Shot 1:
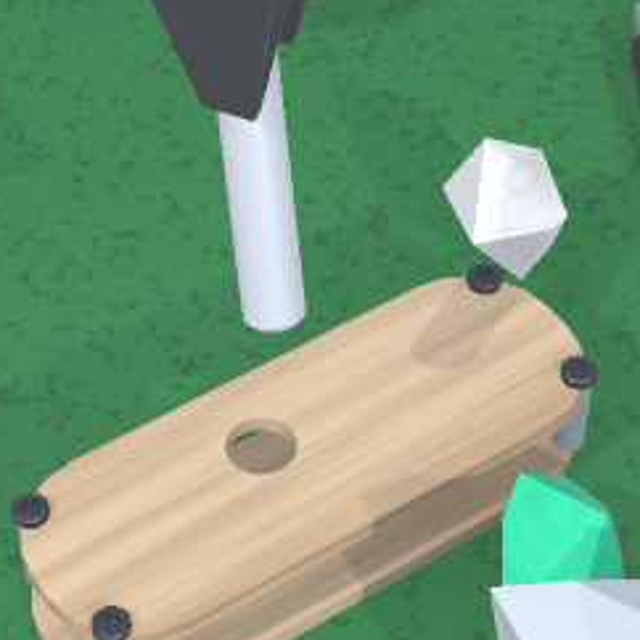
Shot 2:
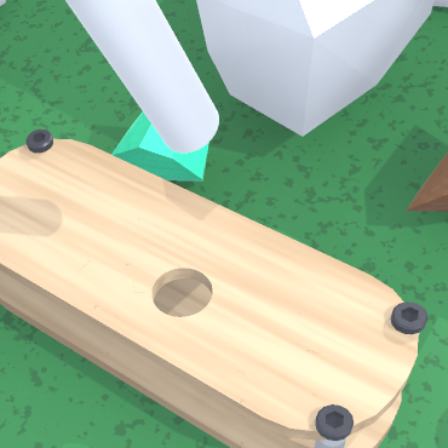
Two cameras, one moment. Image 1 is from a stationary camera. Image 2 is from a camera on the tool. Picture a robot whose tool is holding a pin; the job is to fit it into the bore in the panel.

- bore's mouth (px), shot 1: (261, 445)
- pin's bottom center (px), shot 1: (275, 321)
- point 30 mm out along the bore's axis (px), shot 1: (258, 323)
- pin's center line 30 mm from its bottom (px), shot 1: (253, 134)
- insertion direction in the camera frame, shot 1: [0.04, 0.69, 0.72]
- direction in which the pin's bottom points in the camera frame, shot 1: [0.12, 0.90, 0.43]
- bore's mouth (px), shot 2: (181, 292)
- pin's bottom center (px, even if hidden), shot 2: (193, 130)
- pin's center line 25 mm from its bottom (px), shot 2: (128, 26)
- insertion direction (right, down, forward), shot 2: [0.15, 0.52, 0.84]
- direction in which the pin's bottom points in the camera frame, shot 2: [0.44, 0.30, 0.85]
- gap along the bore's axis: 36.5 mm
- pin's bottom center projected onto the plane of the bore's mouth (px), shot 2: (202, 273)
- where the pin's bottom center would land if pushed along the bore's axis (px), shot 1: (277, 471)
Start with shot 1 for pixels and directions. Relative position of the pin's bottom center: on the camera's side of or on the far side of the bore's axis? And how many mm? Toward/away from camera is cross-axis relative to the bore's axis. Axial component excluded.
camera's side, 5.4 mm
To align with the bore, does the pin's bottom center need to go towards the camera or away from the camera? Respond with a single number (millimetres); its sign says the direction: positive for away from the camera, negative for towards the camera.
5.4
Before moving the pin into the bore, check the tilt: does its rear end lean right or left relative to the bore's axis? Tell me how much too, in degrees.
left, 5°
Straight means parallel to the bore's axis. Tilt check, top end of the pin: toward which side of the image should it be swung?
Right
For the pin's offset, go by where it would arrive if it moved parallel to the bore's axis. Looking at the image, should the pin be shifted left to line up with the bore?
Yes
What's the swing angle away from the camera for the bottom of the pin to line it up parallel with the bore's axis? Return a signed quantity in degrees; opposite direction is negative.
21
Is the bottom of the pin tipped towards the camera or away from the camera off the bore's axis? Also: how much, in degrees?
towards, 21°
